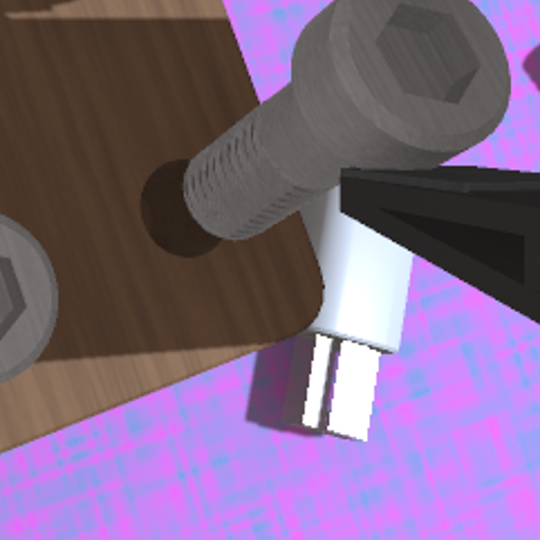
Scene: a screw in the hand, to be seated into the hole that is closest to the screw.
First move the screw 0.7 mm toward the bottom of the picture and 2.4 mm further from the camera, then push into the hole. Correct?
No. That move goes the wrong way. Swing the screw's back end 13° toward the bottom of the picture, pivoting on its tip. Shift the screw 0.7 mm toward the bottom of the picture and 2.4 mm nearer to the camera. Then slide it straight in.
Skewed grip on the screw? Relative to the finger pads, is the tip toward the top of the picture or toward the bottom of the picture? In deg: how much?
Down, 23°
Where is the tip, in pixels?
(226, 195)
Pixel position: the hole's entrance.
(185, 208)
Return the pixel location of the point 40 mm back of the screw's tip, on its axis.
(412, 64)
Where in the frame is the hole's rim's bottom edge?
(196, 256)
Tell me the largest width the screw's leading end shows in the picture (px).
97 px
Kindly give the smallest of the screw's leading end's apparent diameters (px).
81 px
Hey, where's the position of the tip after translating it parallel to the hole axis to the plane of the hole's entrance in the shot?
(201, 199)
